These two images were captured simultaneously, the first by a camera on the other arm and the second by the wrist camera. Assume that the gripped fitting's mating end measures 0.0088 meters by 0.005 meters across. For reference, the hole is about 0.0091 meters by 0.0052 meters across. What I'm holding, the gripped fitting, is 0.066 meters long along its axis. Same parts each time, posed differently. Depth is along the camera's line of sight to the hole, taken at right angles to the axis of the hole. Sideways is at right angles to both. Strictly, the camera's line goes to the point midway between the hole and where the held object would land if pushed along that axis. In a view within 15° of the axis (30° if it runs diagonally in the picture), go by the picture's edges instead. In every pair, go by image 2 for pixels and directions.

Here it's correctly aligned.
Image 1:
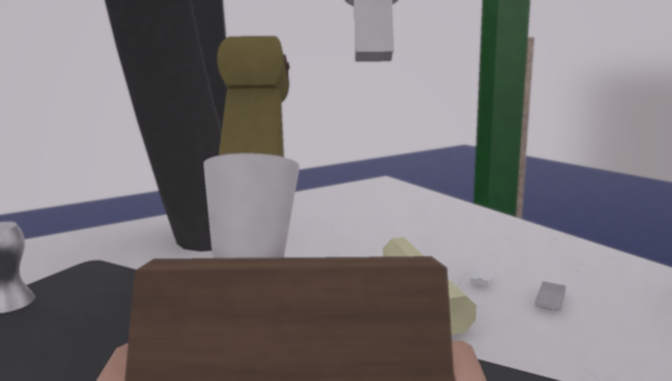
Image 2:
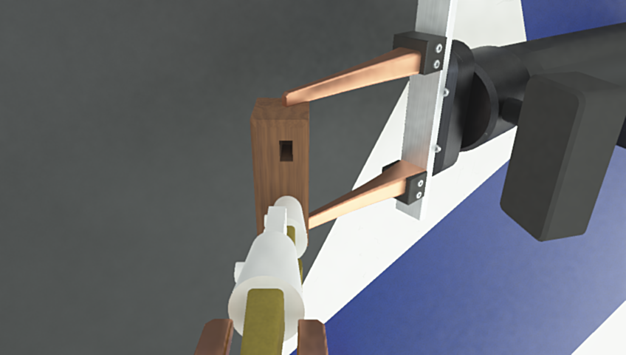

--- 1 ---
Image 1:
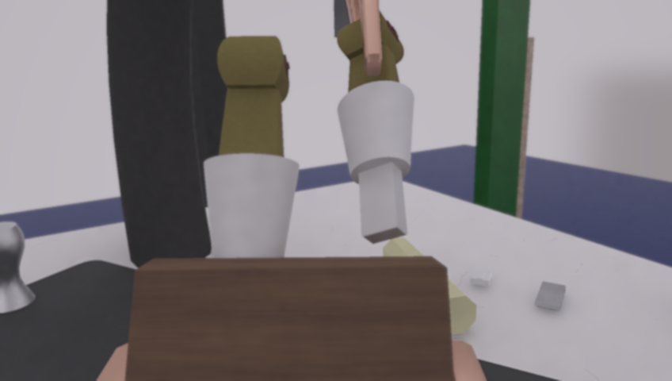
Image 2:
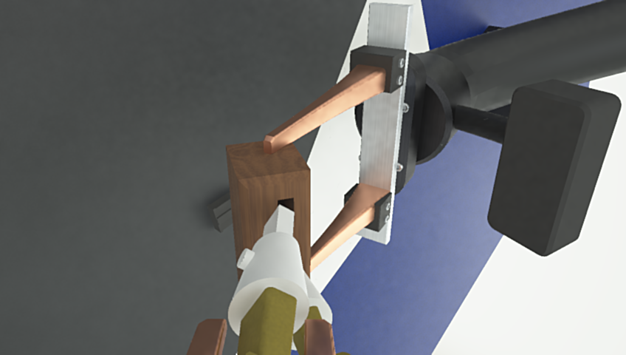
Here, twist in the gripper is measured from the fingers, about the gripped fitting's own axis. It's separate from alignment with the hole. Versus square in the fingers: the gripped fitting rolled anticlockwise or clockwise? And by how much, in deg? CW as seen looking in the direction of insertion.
32 degrees clockwise
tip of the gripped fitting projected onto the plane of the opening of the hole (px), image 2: (275, 209)

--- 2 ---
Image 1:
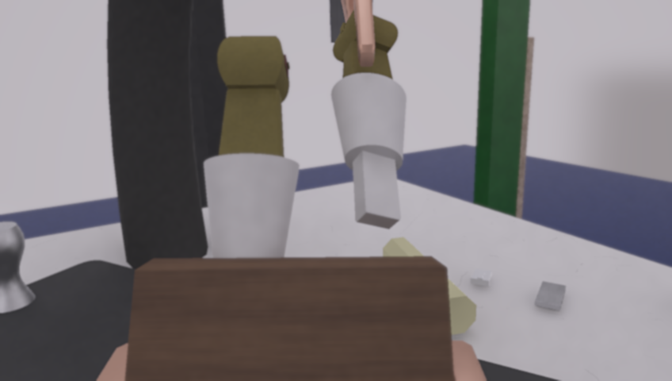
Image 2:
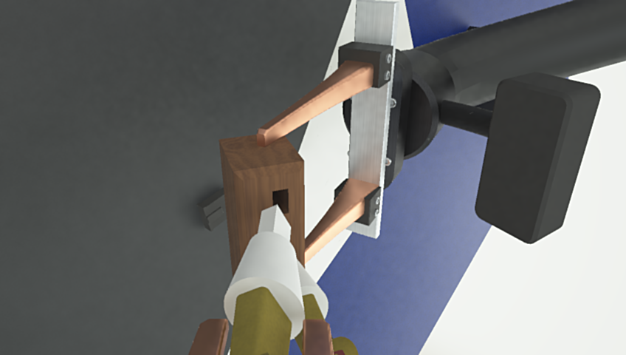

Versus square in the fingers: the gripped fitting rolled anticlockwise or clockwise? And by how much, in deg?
26 degrees anticlockwise
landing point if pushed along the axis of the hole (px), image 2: (269, 204)

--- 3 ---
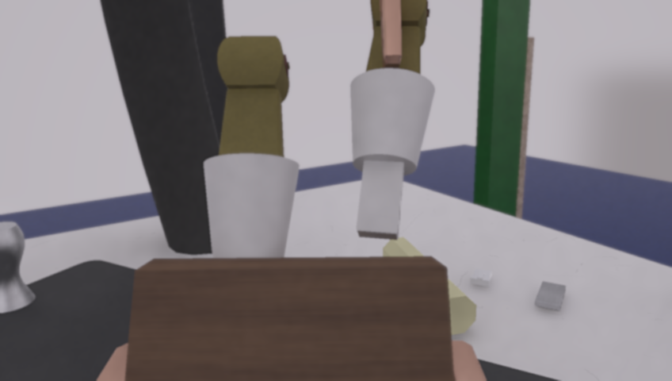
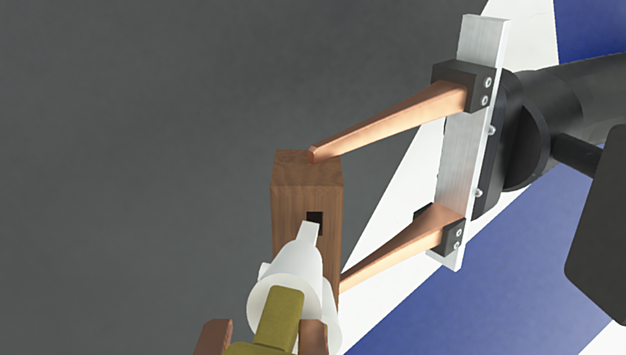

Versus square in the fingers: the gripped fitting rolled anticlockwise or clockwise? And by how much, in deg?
9 degrees clockwise
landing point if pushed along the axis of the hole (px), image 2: (309, 224)

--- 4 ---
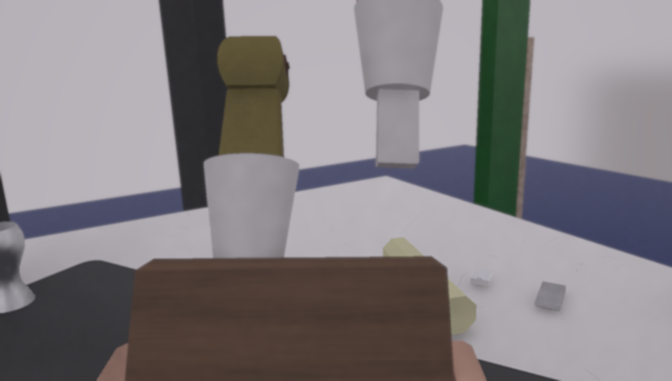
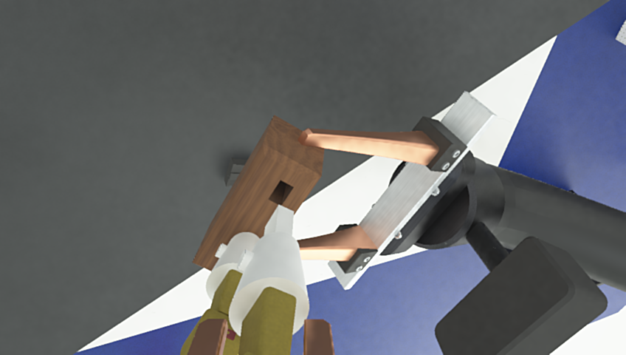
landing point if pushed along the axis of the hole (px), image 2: (287, 184)

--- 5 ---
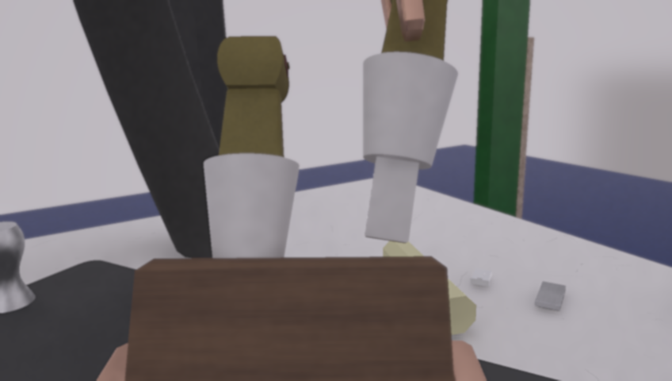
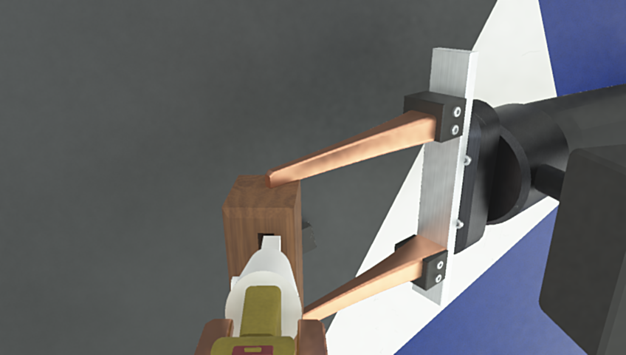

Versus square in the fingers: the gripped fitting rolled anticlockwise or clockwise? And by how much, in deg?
0 degrees
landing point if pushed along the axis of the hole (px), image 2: (273, 242)
